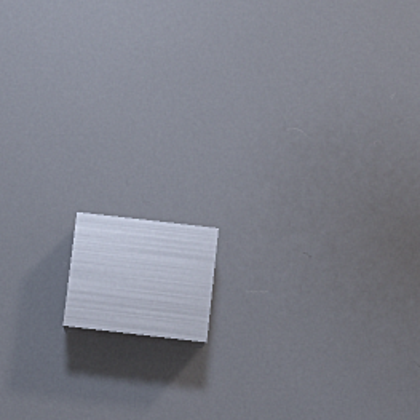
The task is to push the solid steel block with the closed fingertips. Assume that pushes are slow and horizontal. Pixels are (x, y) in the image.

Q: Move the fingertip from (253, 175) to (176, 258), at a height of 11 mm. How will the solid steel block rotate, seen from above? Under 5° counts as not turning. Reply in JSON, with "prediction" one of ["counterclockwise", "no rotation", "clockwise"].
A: {"prediction": "clockwise"}
